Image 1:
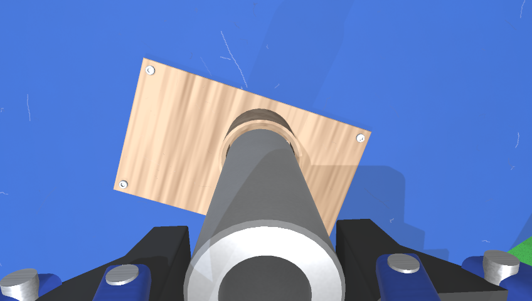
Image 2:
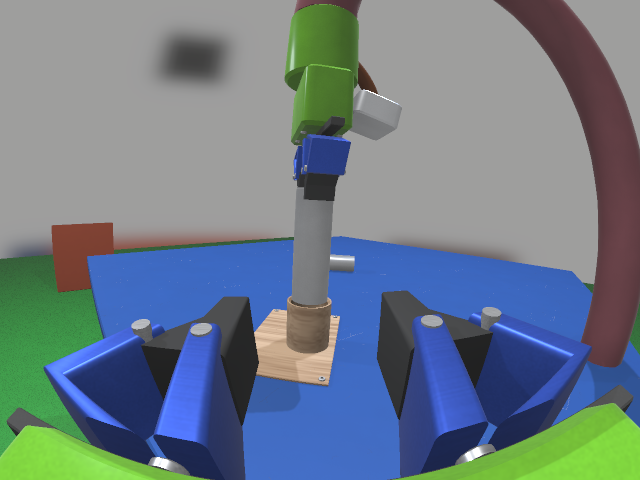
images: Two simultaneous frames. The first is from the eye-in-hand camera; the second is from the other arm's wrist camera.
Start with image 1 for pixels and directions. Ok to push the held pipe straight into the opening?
Yes. It's lined up and straight, so slide it straight in.
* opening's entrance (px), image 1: (260, 161)
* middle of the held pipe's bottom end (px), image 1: (260, 162)
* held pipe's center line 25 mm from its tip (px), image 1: (261, 179)
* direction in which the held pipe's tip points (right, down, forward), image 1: [-0.03, -0.25, 0.97]
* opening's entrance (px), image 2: (309, 300)
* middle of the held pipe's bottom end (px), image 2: (309, 298)
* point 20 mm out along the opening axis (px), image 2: (310, 279)
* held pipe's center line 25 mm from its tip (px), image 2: (310, 271)
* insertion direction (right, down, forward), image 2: [-0.06, 0.99, 0.12]
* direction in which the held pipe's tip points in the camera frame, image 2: [-0.06, 0.99, 0.12]
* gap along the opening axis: 1.5 mm
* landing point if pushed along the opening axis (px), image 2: (309, 300)
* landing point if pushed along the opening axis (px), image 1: (260, 161)
